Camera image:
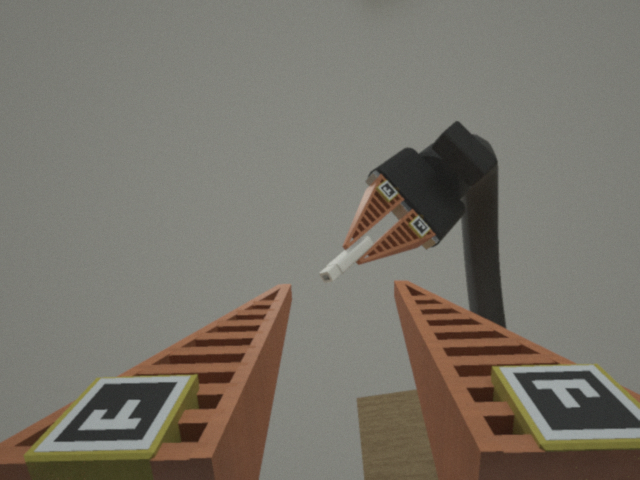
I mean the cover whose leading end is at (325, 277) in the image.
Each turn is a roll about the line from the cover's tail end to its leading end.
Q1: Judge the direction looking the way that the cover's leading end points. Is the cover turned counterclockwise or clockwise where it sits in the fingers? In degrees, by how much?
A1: counterclockwise, 18°
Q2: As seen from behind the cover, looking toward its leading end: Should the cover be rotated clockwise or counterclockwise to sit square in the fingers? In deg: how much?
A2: clockwise, 18°
